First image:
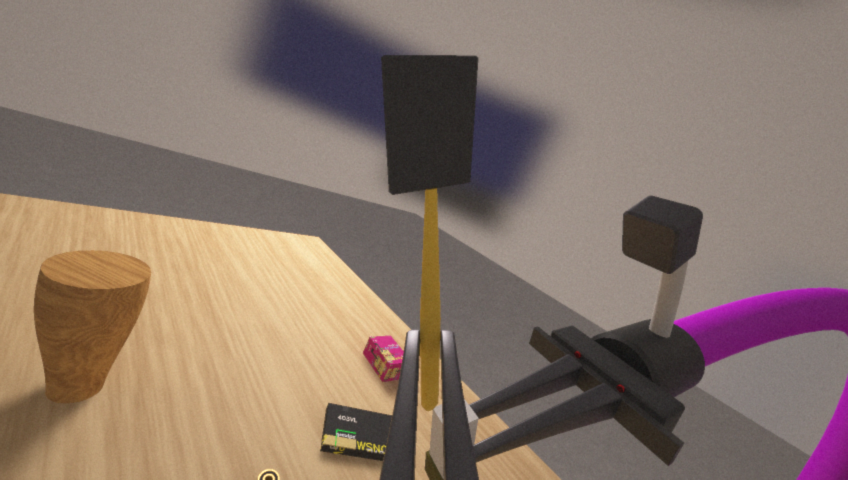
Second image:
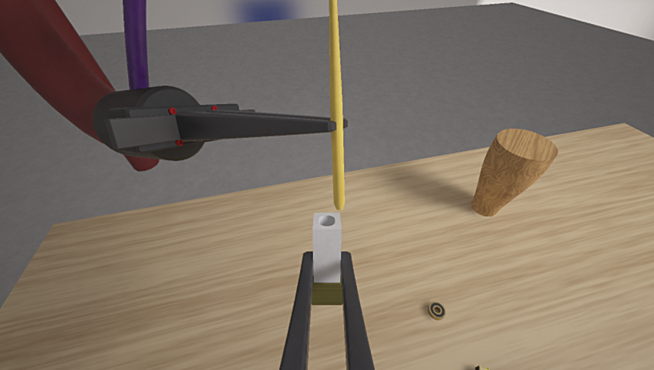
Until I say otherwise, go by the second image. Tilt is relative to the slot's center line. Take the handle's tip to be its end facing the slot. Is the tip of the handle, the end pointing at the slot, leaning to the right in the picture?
Yes
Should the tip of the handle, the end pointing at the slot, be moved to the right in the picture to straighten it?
No
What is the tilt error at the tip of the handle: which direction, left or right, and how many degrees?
Right, 2.6°
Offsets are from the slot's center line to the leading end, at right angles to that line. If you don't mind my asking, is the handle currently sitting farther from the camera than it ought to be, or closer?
farther
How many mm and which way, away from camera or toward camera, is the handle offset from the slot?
11.3 mm away from the camera.
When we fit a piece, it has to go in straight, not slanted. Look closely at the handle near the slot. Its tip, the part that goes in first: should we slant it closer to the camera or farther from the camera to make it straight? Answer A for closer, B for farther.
B
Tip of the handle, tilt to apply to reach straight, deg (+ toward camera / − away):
-4.2°
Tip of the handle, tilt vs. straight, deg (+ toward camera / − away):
4.2°
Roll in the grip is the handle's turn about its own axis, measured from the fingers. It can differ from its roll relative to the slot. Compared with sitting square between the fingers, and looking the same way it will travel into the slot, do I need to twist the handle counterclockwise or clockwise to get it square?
clockwise
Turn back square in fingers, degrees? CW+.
+26.1°
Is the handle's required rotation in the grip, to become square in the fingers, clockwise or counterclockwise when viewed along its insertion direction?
Clockwise
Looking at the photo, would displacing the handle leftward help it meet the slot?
Yes
